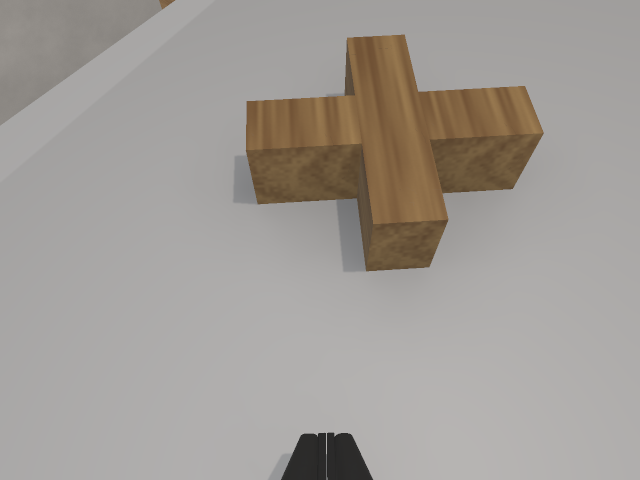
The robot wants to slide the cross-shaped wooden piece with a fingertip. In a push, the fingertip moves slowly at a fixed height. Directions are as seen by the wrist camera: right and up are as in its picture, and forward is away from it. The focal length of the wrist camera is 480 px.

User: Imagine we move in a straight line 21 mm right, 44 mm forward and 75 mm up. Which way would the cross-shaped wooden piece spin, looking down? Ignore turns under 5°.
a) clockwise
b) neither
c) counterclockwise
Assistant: b
